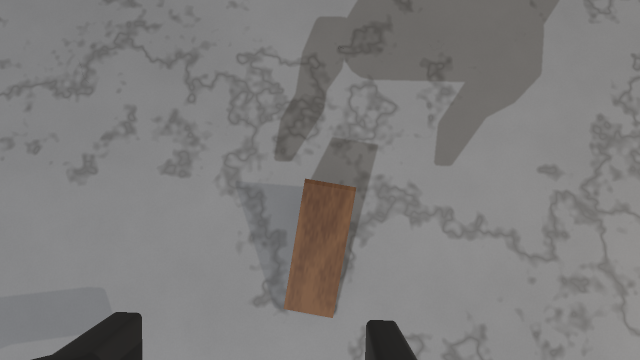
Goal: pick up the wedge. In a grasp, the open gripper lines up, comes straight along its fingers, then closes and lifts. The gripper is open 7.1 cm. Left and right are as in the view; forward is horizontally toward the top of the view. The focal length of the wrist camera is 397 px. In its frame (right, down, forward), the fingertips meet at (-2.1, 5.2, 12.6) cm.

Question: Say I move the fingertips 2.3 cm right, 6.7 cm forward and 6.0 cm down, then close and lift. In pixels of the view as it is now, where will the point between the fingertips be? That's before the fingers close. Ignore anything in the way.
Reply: (323, 175)

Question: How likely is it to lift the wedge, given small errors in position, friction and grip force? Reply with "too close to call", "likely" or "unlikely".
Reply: likely

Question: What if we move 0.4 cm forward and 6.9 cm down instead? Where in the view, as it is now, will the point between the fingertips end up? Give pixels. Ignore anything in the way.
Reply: (277, 305)
